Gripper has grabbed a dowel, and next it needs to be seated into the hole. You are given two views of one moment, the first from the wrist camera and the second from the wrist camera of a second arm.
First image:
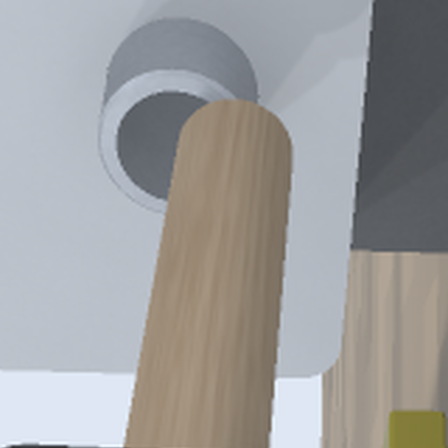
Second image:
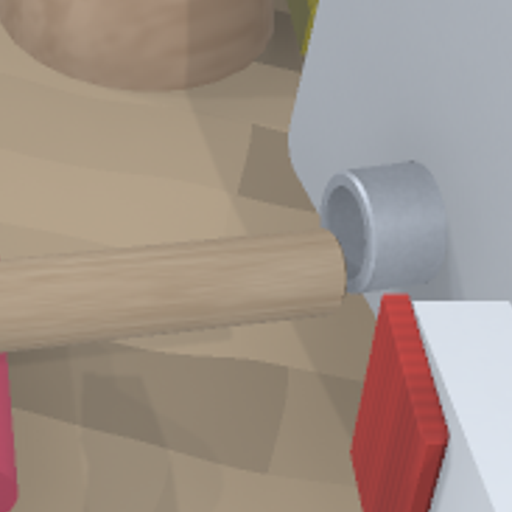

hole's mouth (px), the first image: (176, 149)
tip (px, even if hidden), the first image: (236, 149)
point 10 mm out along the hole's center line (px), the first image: (169, 215)
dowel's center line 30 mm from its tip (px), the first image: (206, 380)
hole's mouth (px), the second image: (344, 233)
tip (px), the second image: (329, 271)
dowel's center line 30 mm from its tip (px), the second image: (89, 296)
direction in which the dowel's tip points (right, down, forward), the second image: [0.96, -0.12, 0.23]
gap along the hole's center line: 1 mm
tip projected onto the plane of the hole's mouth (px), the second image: (336, 270)
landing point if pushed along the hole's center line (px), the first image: (236, 144)
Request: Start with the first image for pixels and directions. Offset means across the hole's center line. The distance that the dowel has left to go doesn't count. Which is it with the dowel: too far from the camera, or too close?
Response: Too close to the camera, 1 mm.
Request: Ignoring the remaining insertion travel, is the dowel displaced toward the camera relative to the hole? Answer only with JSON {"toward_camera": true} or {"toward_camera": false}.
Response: {"toward_camera": true}
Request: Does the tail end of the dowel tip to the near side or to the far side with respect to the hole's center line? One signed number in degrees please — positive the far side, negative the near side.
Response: 1
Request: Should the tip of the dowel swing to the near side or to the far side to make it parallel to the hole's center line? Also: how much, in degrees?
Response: far side, 1°
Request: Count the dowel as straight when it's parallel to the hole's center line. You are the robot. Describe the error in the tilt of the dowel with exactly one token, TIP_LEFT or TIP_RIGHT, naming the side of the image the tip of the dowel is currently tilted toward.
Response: TIP_RIGHT
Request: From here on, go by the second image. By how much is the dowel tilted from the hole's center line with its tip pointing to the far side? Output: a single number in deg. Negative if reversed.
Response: 1
